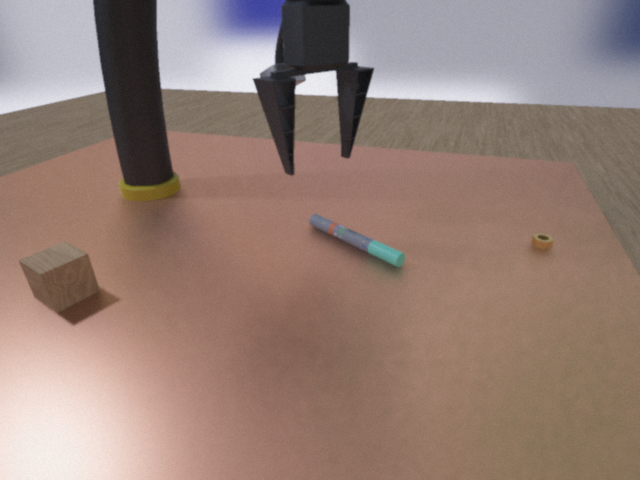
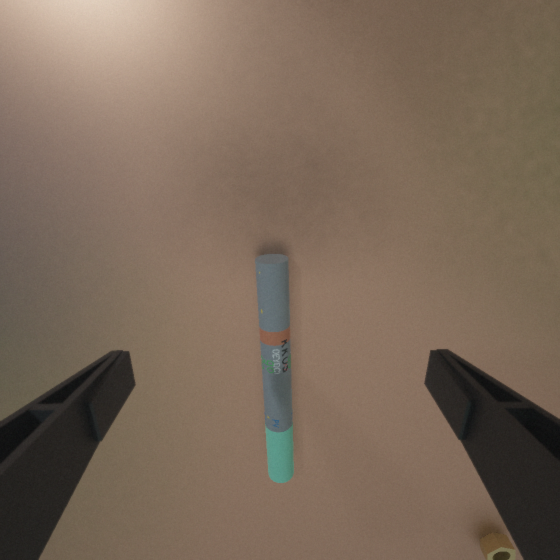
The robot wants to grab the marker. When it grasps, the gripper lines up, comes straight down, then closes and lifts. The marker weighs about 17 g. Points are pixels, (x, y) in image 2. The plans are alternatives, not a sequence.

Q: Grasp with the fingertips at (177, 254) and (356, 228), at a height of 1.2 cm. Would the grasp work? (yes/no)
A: no

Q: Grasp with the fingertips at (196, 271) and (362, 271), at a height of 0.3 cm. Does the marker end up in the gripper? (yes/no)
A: yes

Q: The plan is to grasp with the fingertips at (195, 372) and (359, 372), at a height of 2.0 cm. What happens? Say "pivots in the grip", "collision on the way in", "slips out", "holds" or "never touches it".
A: never touches it

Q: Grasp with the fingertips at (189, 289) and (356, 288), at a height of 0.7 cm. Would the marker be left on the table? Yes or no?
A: No

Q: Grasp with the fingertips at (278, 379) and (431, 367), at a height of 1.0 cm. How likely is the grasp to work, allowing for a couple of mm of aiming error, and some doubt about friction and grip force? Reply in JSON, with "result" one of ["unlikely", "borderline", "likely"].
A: {"result": "unlikely"}

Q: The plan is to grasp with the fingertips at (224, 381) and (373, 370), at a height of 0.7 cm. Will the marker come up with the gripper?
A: Yes
